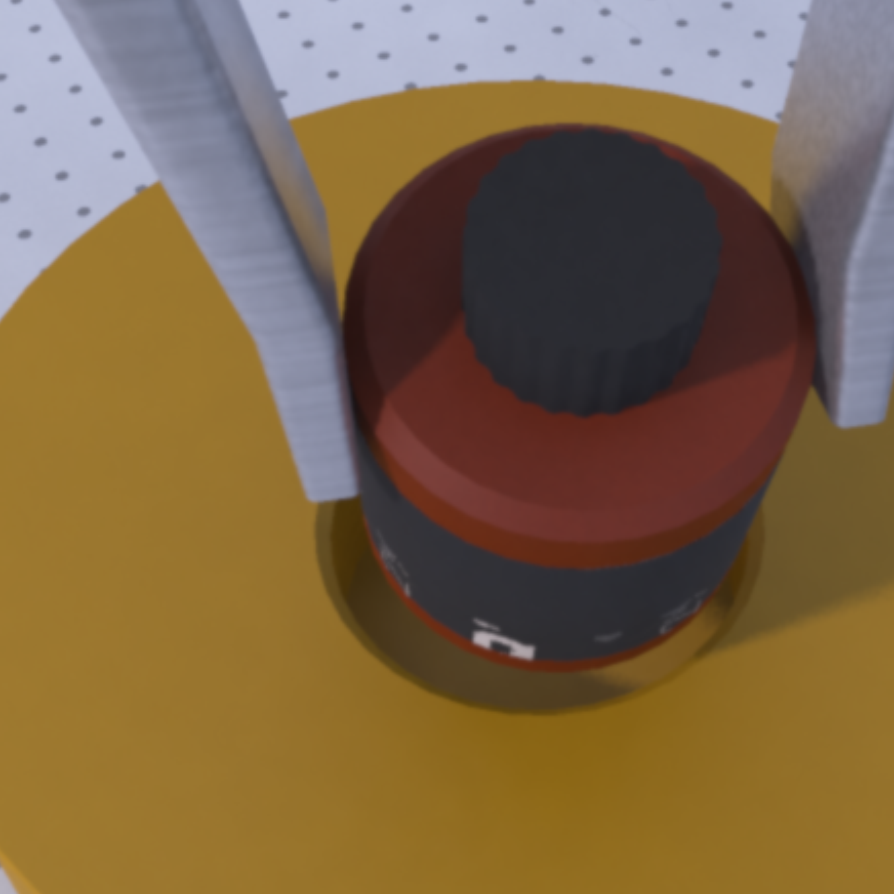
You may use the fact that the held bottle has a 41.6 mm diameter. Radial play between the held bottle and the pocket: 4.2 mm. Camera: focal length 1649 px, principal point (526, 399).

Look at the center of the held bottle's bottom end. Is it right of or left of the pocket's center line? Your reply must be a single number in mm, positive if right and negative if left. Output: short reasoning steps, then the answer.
Lower end at (553, 493), pocket at (539, 516)
Gap along the axis ≈ 14.2 mm
Pushed straight in, it lands at (552, 567)
Its miss has a component of 13.5 px right
Scale that way ≈ 8.52 px/mm
Offset = 13.5 / 8.52 = 1.6 mm
=> 1.6
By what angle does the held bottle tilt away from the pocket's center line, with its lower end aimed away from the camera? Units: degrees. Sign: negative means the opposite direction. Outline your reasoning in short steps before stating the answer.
Lower end at (553, 493)
50 mm back along its center line: (589, 261)
If it were straight, that would be at (554, 143)
The difference has a component of 102.9 px toward the camera
At about 8.16 px/mm, that's 102.9 / 8.16 = 12.6 mm
Its top leans asin(12.6 / 50) = 15° that way, so its lower end points away from the camera
=> 15
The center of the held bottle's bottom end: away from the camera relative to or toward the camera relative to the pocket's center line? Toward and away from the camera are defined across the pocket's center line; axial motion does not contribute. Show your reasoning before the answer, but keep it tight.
Lower end at (553, 493), pocket at (539, 516)
Gap along the axis ≈ 14.2 mm
Pushed straight in, it lands at (552, 567)
Its miss has a component of 50.4 px toward the camera
Scale that way ≈ 6.98 px/mm
Offset = 50.4 / 6.98 = 7.2 mm
=> Toward
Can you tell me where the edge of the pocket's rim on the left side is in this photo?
(329, 517)
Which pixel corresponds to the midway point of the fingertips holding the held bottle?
(578, 386)
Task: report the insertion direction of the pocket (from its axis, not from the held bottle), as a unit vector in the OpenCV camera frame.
[0.01, 0.65, 0.76]
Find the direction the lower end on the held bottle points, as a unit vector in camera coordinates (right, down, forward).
[-0.04, 0.43, 0.90]
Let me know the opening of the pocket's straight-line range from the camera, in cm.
19.6 cm
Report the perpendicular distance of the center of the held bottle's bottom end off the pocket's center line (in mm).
7.4 mm
